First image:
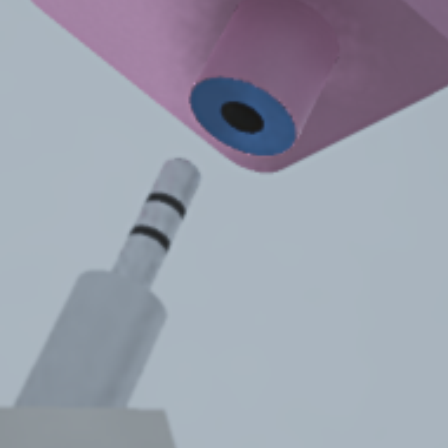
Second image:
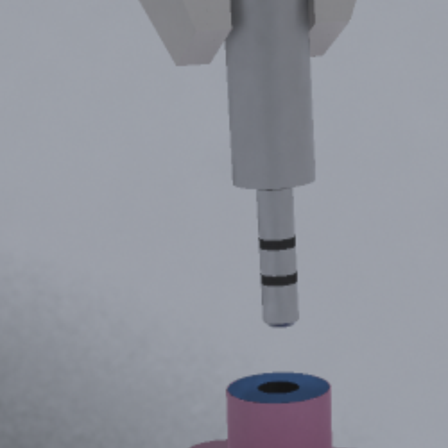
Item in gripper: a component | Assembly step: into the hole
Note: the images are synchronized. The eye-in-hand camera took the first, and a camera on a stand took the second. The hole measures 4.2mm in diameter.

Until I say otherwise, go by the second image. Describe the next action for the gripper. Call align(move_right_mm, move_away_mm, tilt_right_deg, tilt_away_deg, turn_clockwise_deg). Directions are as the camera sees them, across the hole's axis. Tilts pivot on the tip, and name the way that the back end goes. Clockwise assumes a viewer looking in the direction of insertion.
align(-0.4, 2.4, 1, -2, 0)
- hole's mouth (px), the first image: (242, 117)
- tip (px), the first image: (184, 167)
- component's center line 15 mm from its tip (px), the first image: (116, 309)
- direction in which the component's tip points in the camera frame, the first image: [0.38, -0.76, 0.52]
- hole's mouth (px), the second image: (278, 387)
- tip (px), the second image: (281, 324)
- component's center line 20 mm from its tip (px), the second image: (271, 118)
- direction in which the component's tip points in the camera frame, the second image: [0.07, 0.95, 0.30]
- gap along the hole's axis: 7.2 mm
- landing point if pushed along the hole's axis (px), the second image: (283, 395)
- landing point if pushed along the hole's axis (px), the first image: (217, 106)
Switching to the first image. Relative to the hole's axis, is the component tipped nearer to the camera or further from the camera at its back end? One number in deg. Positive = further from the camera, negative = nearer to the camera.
-1
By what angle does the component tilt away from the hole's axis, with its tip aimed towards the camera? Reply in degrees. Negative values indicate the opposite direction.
-1
